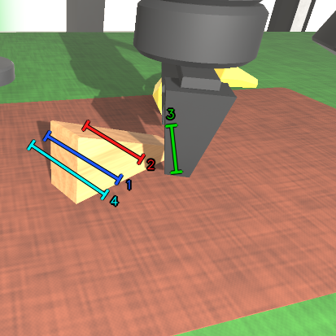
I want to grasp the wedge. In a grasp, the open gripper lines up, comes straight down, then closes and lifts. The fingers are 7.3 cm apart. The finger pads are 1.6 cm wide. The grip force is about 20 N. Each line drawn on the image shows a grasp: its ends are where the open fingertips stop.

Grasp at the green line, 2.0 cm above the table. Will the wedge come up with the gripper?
No.
